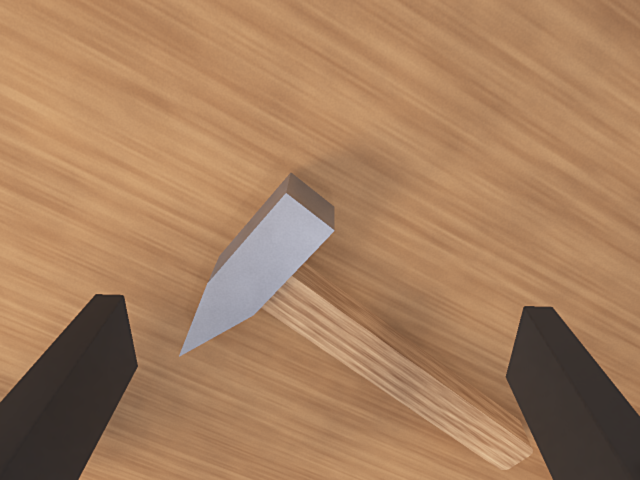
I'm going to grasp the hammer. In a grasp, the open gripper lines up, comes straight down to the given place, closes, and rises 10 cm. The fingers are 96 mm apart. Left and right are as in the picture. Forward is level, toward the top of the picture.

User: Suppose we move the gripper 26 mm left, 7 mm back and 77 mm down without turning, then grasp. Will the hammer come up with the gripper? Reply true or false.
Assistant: true
